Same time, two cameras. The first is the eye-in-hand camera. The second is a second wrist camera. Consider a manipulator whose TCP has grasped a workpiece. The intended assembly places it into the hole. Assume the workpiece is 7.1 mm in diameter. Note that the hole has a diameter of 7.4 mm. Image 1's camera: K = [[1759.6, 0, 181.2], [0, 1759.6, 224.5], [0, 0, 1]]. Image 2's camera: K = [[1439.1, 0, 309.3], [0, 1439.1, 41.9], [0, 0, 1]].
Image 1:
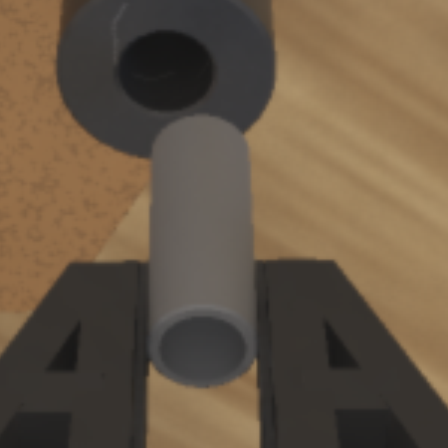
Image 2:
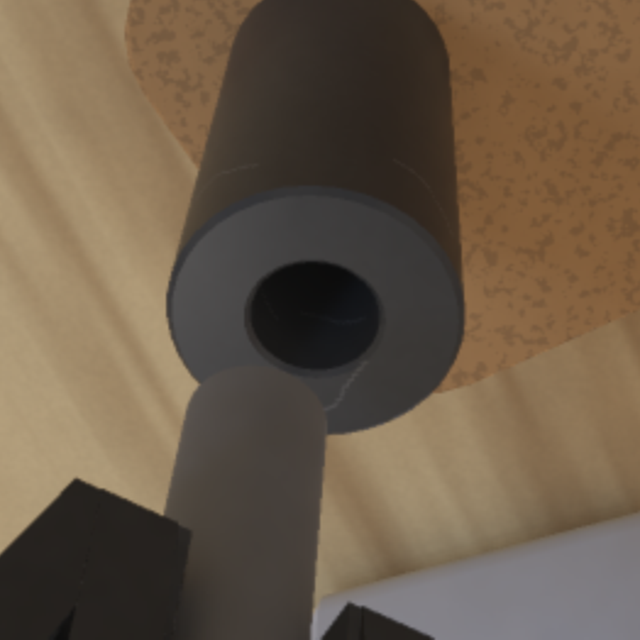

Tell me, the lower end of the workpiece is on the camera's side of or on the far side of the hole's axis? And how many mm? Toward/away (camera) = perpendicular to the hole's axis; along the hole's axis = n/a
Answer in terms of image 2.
camera's side, 1 mm
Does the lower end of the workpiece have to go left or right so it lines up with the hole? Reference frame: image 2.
right
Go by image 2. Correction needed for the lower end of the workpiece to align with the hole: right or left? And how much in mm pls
right, 2 mm
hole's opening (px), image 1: [166, 74]
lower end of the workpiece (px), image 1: [200, 155]
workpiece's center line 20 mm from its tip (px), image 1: [202, 342]
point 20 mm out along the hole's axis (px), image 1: [163, 237]
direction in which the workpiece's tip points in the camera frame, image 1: [0.00, -0.62, 0.79]
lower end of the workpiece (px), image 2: [256, 423]
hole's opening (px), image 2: [314, 320]
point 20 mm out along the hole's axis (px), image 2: [287, 588]
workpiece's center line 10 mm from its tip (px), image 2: [233, 575]
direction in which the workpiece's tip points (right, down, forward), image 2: [0.06, -0.41, 0.91]
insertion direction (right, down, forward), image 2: [0.06, -0.41, 0.91]
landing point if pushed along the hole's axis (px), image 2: [274, 300]
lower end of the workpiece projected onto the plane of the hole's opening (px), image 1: [199, 74]
